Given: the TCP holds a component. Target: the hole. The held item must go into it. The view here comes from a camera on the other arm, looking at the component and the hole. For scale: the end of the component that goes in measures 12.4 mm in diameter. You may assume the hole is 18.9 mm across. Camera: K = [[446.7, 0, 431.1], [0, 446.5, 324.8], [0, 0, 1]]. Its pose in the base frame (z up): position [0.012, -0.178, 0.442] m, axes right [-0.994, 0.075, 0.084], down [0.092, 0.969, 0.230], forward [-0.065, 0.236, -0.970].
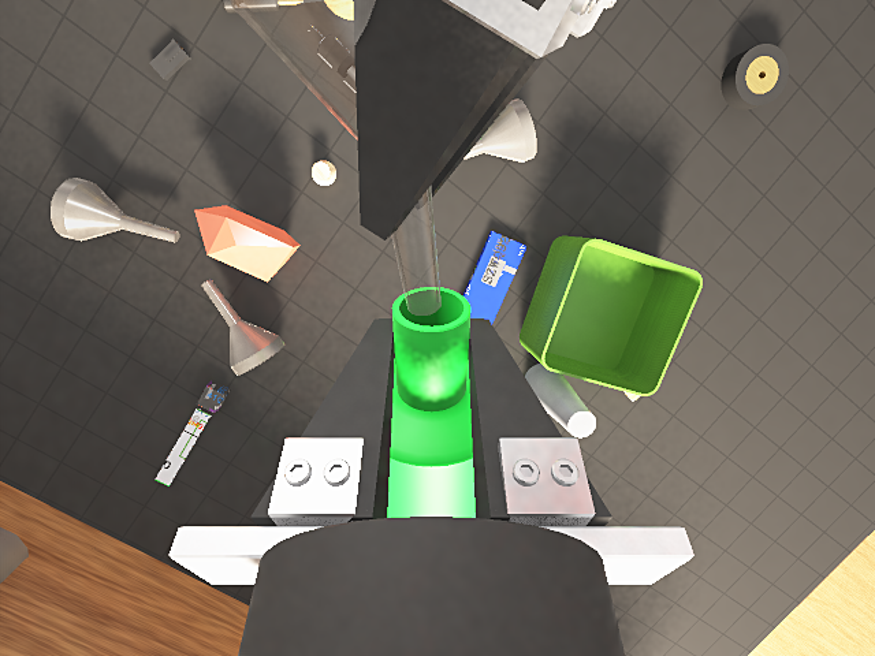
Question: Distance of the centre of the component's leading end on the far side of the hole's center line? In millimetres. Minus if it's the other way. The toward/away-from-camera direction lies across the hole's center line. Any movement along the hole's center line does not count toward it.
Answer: 0

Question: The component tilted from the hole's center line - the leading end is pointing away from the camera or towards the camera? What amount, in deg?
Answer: Away, 4 deg

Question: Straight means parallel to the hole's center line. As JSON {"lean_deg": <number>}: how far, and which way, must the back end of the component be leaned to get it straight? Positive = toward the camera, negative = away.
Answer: {"lean_deg": -4}

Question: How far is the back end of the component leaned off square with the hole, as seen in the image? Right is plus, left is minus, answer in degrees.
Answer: -6°

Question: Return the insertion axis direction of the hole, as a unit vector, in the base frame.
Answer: [0.04, 0.92, -0.39]

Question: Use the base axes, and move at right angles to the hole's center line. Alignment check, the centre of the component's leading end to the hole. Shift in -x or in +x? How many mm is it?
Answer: -x, 2 mm

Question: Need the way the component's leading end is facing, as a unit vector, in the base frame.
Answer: [-0.08, 0.89, -0.44]

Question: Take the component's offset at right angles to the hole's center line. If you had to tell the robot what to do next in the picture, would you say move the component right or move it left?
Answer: I'd say move it right.

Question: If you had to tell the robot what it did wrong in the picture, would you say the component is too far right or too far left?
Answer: I'd say it's too far left.

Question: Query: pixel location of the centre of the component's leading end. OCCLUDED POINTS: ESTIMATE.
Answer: (424, 305)

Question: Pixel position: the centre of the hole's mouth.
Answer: (431, 307)

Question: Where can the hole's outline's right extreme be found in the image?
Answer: (463, 306)

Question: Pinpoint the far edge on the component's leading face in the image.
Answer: (424, 295)

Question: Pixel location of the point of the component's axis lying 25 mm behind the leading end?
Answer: (412, 228)

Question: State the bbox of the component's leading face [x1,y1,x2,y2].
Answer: [407, 294, 441, 315]

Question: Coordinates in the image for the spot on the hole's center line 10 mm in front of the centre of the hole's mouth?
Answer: (431, 277)

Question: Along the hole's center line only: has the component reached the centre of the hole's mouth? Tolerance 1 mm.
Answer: Yes

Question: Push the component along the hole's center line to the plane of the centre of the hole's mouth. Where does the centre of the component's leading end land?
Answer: (424, 307)

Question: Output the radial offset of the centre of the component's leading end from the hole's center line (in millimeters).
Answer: 2 mm
